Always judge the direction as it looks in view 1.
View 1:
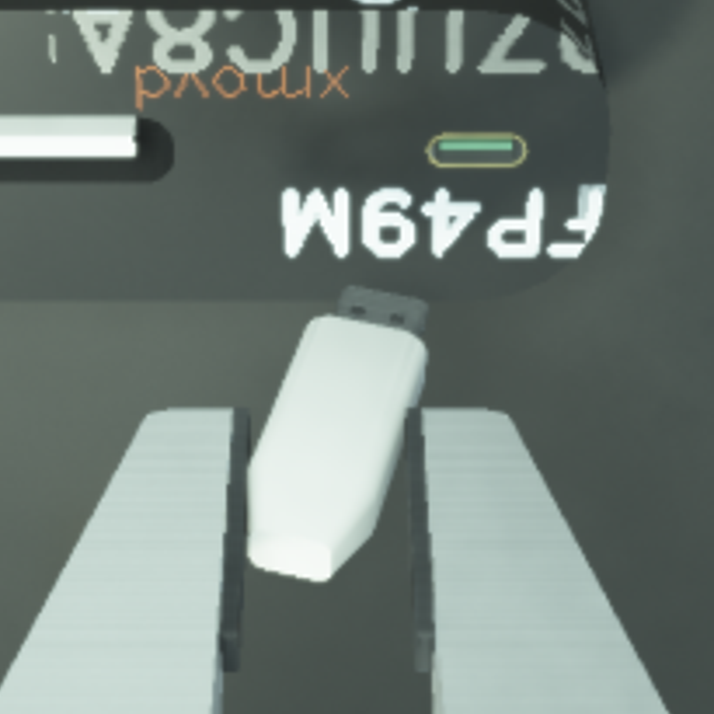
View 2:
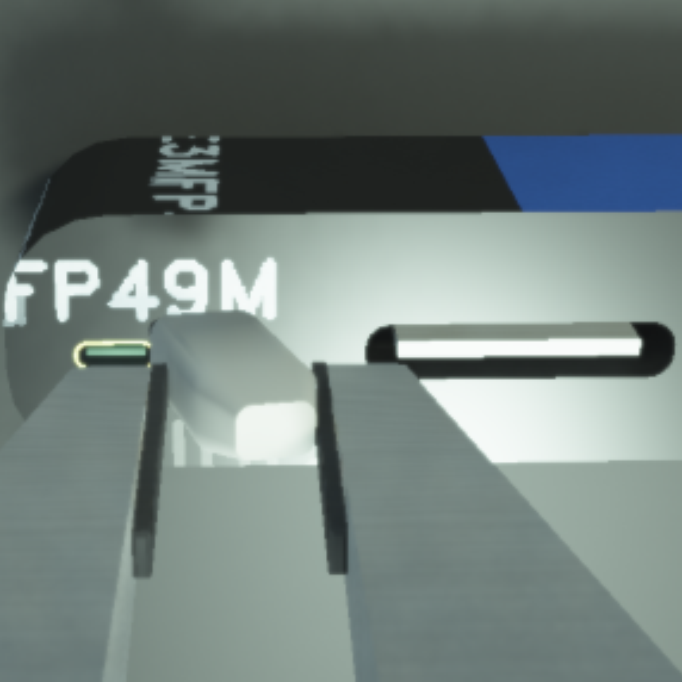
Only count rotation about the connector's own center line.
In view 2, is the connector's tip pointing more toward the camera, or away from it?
Away
